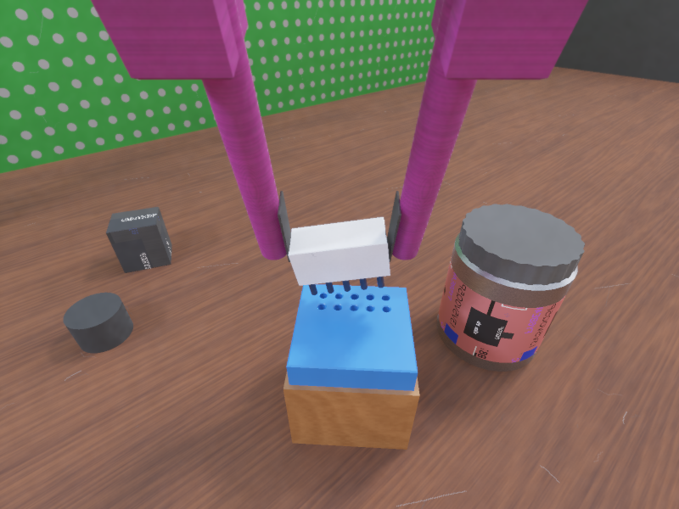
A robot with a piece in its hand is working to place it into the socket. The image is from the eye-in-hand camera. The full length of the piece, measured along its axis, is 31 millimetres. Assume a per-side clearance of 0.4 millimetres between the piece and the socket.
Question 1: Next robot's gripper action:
Swing the piece's top 8° right and 8° farther from the camera, pivoting on its leading end. Twist it 3° clockwise, as seen from its top. Shift the piece 3.6 mm right. Then push it straight in.
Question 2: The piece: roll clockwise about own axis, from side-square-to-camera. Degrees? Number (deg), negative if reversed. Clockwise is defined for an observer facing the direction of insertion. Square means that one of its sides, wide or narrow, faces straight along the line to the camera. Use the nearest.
8
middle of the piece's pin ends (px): [347, 282]
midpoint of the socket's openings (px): [354, 301]
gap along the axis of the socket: 12.5 mm
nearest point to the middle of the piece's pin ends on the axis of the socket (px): [354, 283]
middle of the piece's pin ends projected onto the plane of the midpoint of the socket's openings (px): [347, 301]
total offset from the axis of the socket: 3.6 mm
